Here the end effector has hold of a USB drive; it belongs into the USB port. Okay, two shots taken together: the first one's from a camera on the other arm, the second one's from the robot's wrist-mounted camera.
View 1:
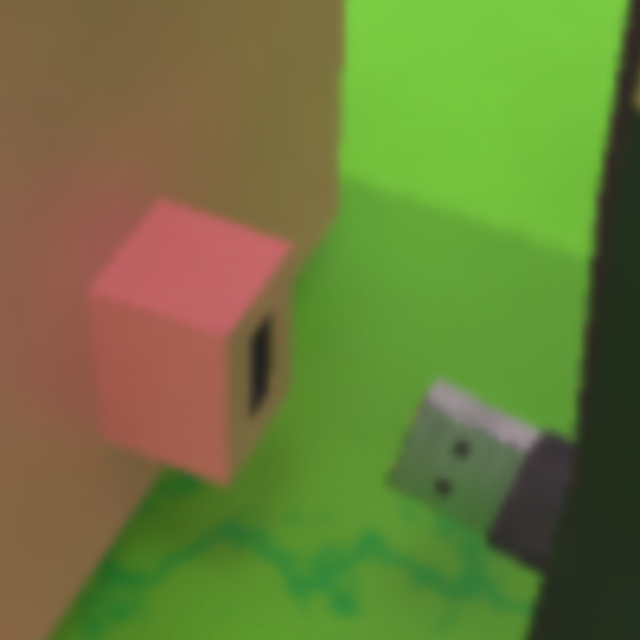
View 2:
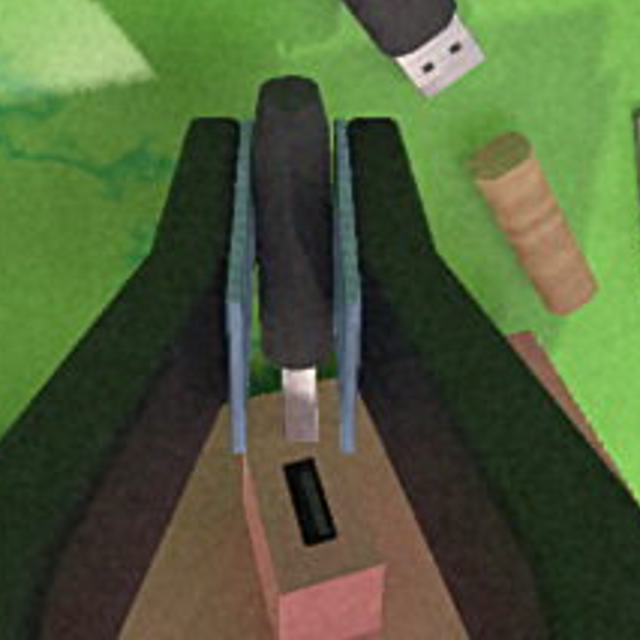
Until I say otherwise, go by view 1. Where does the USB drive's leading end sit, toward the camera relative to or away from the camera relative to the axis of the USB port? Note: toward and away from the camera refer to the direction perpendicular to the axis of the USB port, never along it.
away

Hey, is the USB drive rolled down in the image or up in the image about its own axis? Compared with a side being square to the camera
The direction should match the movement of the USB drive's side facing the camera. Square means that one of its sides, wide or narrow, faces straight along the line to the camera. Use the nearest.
down

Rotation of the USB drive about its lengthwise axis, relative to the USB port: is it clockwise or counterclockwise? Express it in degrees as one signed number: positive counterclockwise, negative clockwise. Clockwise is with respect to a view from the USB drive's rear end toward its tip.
-15.8

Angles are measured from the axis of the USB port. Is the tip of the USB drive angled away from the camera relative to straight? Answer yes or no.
no

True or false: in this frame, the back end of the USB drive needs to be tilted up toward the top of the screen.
True
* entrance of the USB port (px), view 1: x=259, y=367
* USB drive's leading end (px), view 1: x=410, y=431
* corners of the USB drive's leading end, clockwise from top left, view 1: x=437, y=377, x=398, y=464, x=383, y=485, x=423, y=397
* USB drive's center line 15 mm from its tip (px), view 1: x=540, y=499
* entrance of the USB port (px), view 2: x=309, y=500
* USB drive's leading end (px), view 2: x=301, y=409
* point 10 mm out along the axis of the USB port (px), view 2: x=310, y=455
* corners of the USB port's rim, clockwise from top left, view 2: x=281, y=464, x=313, y=456, x=339, y=538, x=304, y=548
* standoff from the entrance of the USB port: 17 mm
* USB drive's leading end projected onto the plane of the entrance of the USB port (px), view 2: x=300, y=486
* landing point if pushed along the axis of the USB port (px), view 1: x=262, y=378
